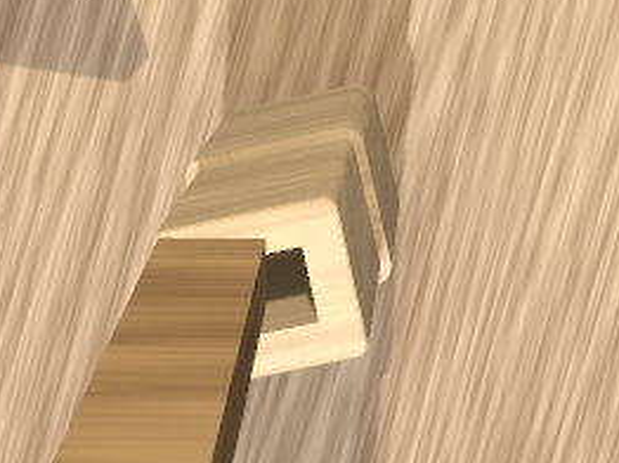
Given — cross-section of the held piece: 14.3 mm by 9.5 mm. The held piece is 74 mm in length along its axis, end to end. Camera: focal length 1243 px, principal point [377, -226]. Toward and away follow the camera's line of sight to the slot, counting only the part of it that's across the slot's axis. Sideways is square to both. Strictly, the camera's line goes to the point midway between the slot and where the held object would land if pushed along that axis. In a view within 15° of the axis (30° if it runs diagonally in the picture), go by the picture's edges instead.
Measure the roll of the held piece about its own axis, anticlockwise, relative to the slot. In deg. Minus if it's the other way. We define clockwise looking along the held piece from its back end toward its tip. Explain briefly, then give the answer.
Across its tip, its midline runs from [158, 272] to [265, 273]
Matched to the slot, that would run from [159, 285] to [264, 261]
So it's rolled about 13° clockwise
So: -13

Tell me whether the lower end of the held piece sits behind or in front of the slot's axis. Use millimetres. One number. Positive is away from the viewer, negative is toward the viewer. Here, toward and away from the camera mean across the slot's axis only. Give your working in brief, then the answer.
Tip at [212, 273], slot at [259, 295]
Gap along the axis ≈ 35.4 mm
Pushed straight in, it lands at [253, 191]
Its miss has a component of 91.8 px toward the viewer
Scale that way ≈ 6.18 px/mm
Offset = 91.8 / 6.18 = 14.9 mm
So: -14.9

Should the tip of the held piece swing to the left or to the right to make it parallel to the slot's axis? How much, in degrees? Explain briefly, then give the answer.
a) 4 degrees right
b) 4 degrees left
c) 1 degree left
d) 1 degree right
Tip at [212, 273]
30 mm back along its center line: [174, 384]
If it were straight, that would be at [159, 376]
The difference has a component of 17.3 px to the right
At about 9.16 px/mm, that's 17.3 / 9.16 = 1.9 mm
Its back end leans asin(1.9 / 30) = 4° that way, so its tip points to the left
So: a

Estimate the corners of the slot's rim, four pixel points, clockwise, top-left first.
[199, 267], [302, 246], [319, 322], [216, 343]

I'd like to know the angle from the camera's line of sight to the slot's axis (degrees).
23 degrees

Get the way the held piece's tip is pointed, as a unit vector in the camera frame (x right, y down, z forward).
[0.00, -0.01, 1.00]
